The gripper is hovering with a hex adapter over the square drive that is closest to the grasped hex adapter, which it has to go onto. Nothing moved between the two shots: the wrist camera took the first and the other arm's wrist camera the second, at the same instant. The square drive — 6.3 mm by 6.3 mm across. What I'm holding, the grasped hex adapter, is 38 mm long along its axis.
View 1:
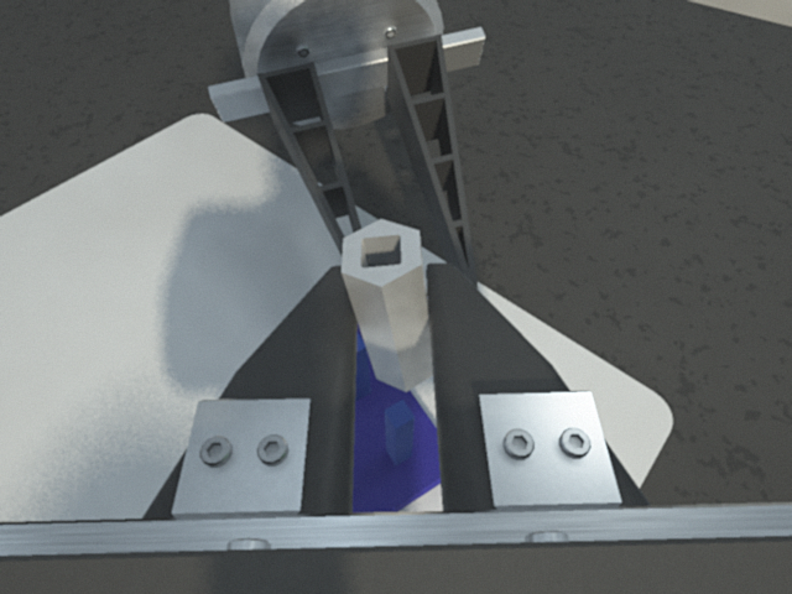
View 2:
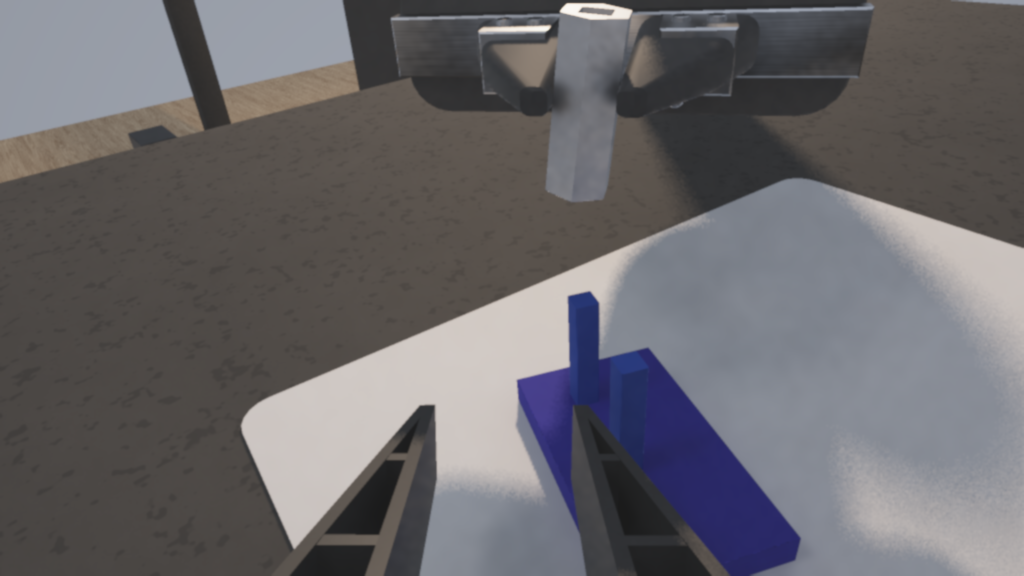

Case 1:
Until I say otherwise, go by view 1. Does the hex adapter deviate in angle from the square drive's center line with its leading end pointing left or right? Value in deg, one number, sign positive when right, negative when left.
7
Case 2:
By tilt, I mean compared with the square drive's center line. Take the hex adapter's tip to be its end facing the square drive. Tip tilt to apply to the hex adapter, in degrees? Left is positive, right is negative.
+7°
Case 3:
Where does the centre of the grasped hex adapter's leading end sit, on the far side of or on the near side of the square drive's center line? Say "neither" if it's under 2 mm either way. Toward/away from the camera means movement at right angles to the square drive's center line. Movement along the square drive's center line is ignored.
neither
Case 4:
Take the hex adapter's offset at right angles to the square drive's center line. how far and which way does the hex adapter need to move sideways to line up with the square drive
1.2 mm left
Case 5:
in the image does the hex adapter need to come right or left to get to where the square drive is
left
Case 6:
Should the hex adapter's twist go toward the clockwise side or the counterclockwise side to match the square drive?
counterclockwise
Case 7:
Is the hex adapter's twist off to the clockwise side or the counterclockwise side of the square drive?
clockwise
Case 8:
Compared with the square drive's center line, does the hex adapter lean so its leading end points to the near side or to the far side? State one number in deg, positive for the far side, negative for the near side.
0
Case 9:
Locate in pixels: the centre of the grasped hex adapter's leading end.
(405, 362)
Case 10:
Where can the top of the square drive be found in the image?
(399, 413)
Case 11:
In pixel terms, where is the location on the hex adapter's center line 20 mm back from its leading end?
(394, 312)
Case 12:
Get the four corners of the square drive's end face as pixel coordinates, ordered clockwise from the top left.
(383, 410), (403, 399), (415, 417), (395, 429)
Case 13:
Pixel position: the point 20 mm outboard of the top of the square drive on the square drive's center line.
(399, 381)
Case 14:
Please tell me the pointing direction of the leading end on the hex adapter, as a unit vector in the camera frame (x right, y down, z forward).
[0.12, 0.59, 0.80]
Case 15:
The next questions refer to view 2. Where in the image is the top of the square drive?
(583, 299)
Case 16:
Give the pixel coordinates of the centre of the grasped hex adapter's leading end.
(576, 188)
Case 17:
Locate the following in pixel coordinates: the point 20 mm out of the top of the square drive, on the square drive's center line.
(582, 228)
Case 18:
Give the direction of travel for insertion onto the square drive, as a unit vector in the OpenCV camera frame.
[0.07, 0.85, 0.52]
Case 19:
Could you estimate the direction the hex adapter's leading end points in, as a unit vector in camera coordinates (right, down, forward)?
[-0.04, 0.83, 0.56]
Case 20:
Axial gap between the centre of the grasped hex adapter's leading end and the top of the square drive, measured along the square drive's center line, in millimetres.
30.1 mm
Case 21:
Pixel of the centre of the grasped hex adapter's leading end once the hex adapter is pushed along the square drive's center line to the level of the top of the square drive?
(578, 298)
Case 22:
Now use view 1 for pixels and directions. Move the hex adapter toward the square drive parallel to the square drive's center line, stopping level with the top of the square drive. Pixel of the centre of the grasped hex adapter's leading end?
(403, 414)
